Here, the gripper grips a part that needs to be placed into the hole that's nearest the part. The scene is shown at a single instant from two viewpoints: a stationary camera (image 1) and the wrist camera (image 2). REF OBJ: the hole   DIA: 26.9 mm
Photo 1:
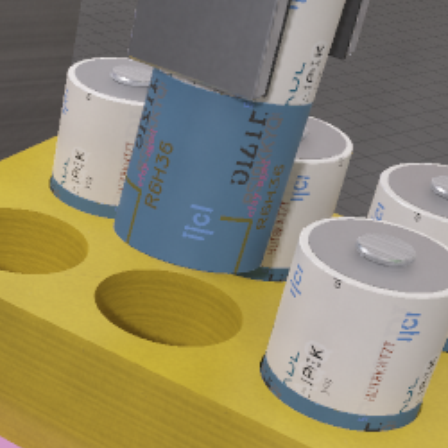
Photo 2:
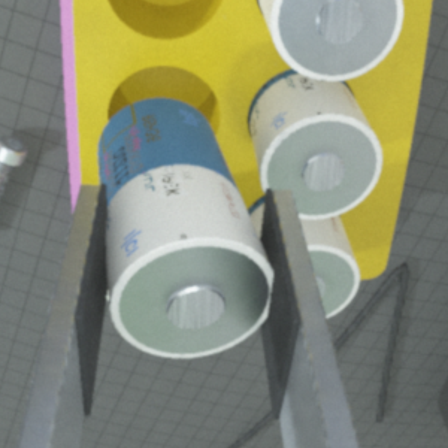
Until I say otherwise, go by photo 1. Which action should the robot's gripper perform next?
Swing the part's rear end 3° to the left and 8° toward the viewer, pivoting on its leading end. Move the part 1 mm to the left and 2 mm away from the viewer. Then guide it straight in.
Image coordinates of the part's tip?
(186, 244)
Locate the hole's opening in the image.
(168, 306)
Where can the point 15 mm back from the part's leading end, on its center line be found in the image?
(210, 160)
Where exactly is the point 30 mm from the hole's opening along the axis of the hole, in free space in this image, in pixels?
(204, 150)
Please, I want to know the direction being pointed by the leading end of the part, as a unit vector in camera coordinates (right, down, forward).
[-0.18, 0.87, 0.46]
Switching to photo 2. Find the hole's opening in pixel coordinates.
(163, 117)
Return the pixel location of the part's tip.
(156, 150)
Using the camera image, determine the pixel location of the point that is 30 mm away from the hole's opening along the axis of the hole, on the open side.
(160, 186)
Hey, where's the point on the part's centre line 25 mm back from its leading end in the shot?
(172, 214)
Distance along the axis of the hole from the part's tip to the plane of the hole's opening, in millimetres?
13 mm
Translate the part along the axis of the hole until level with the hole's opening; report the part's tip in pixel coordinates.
(158, 122)
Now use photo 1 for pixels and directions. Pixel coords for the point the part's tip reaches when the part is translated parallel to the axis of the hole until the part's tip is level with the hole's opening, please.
(171, 311)
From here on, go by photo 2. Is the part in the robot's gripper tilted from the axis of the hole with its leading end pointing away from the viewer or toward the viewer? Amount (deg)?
Away, 1°
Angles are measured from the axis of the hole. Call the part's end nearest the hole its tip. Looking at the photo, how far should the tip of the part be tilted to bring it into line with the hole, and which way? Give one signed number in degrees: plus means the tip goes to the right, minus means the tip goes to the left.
9°
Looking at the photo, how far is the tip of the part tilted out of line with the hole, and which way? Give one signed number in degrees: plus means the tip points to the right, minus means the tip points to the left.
-9°
